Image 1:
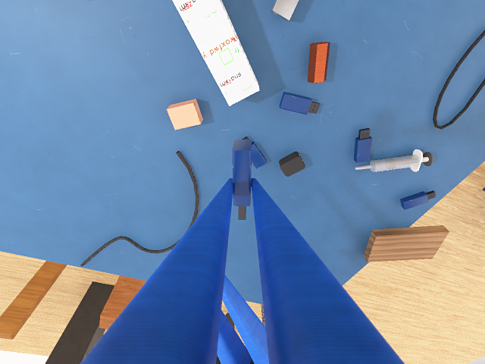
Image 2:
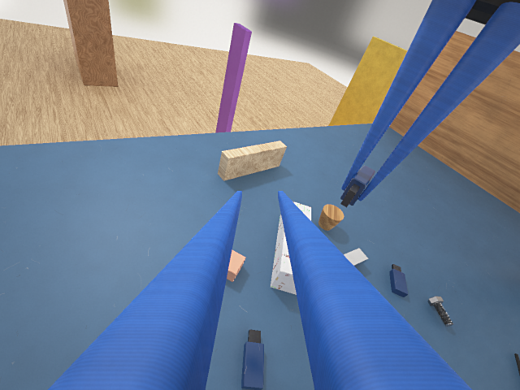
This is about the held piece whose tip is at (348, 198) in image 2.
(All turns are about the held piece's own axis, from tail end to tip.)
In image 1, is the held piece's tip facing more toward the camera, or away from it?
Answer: away
